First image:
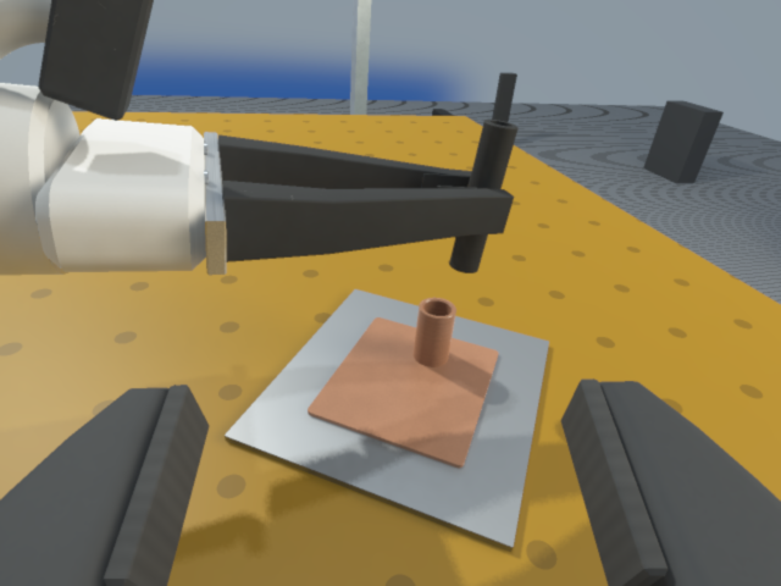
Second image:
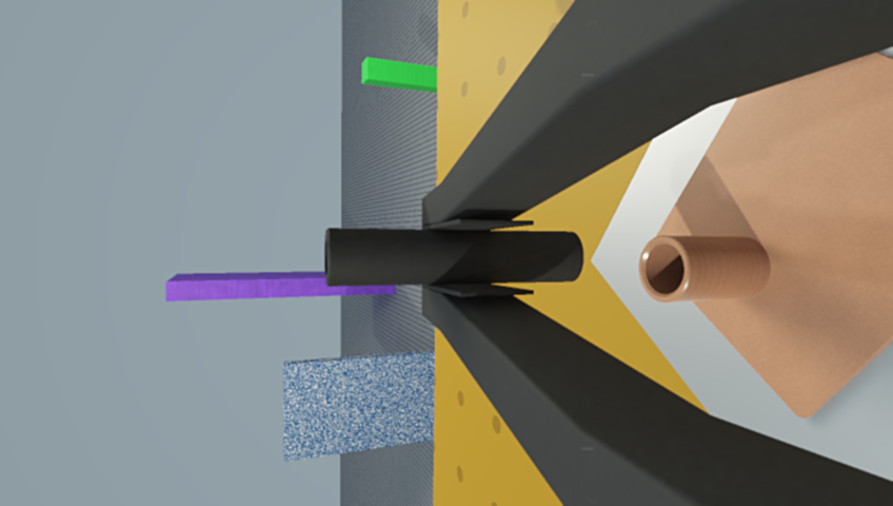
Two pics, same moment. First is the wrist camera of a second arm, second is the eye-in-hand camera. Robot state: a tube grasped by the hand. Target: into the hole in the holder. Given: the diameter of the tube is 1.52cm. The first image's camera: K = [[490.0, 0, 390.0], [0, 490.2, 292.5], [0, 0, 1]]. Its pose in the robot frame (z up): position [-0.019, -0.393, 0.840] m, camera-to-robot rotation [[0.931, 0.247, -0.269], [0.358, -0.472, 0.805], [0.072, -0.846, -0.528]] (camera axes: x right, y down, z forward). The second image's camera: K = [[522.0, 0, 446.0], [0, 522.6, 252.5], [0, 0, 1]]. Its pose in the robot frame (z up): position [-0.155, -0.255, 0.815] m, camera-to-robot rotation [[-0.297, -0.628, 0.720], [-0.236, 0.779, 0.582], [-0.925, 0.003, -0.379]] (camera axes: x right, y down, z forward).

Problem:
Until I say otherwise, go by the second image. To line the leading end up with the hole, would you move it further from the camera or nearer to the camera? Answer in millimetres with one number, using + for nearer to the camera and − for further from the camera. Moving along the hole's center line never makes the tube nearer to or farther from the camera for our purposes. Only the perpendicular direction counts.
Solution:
+9.1
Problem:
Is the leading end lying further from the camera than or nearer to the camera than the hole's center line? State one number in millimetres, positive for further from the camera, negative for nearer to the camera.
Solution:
+9.1
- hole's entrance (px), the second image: (661, 268)
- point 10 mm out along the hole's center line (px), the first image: (440, 291)
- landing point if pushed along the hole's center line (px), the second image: (639, 256)
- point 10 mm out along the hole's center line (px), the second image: (635, 269)
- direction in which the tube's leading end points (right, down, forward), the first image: [-0.16, 0.85, 0.50]
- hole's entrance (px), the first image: (437, 307)
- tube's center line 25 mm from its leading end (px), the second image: (492, 256)
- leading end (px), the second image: (570, 256)
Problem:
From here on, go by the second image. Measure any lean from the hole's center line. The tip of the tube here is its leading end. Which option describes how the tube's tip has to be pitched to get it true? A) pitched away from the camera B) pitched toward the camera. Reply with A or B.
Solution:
A
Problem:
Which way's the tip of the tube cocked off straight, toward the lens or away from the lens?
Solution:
Toward
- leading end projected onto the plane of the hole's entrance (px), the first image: (456, 309)
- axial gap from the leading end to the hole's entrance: 26.4 mm
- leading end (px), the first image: (463, 266)
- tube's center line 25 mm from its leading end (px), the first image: (475, 221)
